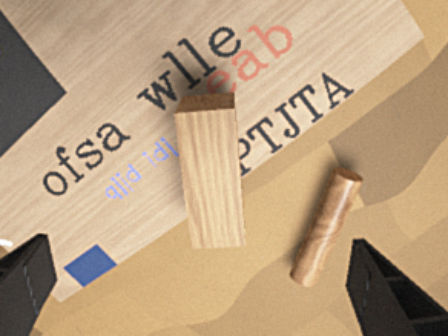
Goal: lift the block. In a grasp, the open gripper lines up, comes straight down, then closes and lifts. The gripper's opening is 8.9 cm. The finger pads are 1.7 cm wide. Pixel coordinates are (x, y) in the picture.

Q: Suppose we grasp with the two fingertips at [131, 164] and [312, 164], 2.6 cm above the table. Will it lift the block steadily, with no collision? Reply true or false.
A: true
